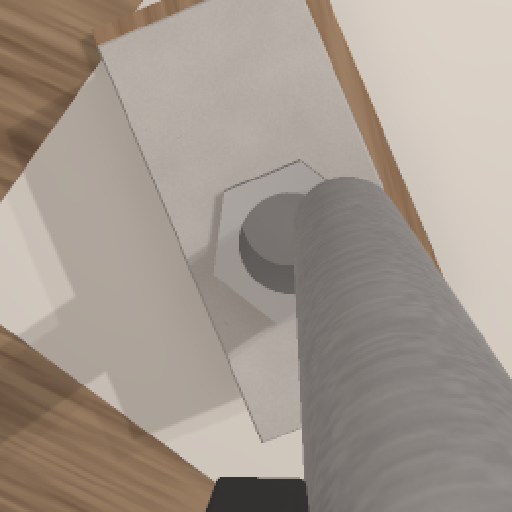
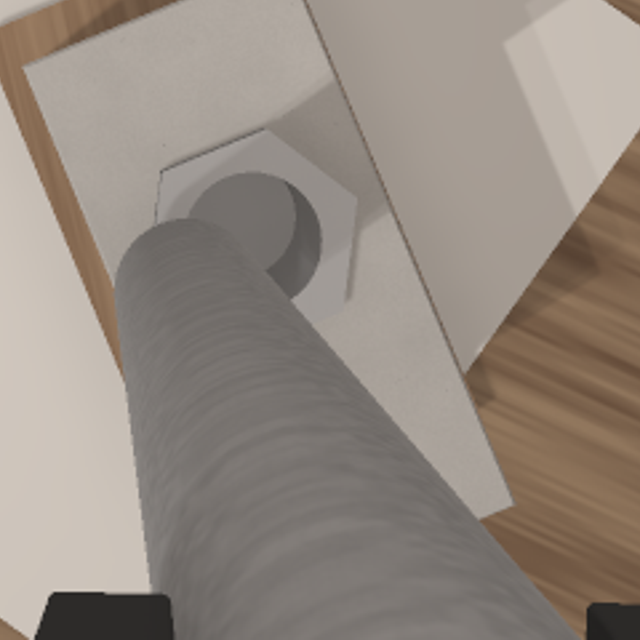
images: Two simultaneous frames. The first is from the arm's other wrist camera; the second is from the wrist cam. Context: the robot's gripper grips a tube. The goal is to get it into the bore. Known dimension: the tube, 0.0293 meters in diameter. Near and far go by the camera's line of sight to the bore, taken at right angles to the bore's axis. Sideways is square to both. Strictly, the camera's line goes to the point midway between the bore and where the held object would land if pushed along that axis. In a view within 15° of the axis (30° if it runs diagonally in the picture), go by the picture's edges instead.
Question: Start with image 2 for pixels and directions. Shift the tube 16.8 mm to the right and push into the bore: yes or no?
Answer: Yes. It's already straight, so go ahead.
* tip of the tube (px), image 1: (346, 229)
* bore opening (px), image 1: (289, 243)
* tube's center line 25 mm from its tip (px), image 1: (358, 265)
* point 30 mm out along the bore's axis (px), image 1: (294, 283)
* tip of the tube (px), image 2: (187, 292)
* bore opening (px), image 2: (252, 241)
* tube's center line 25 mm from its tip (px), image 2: (206, 335)
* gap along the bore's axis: 10.9 mm
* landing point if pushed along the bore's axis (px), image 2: (181, 276)
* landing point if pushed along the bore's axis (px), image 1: (341, 218)
